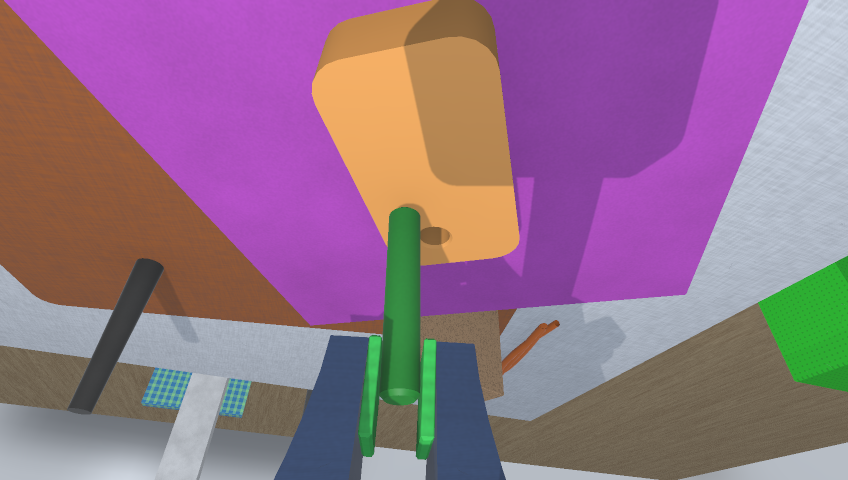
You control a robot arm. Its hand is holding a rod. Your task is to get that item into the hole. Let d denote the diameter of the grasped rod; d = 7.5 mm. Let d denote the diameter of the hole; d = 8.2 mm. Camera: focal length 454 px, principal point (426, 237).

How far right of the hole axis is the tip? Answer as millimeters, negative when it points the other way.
-7.7
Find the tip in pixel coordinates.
(404, 214)
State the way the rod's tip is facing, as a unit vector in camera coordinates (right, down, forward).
[-0.01, -0.80, 0.61]
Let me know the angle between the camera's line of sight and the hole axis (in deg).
52
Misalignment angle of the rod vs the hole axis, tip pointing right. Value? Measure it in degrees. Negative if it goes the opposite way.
-2
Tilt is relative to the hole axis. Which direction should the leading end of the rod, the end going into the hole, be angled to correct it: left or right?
right
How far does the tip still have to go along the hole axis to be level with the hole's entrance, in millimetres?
3.6 mm
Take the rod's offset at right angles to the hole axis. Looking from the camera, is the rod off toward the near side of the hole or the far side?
Near side
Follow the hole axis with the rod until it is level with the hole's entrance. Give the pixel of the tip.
(405, 203)
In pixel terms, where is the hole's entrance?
(434, 238)
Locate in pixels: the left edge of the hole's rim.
(419, 237)
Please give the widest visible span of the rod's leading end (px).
24
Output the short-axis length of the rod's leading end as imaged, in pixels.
15
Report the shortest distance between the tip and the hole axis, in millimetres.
15.2
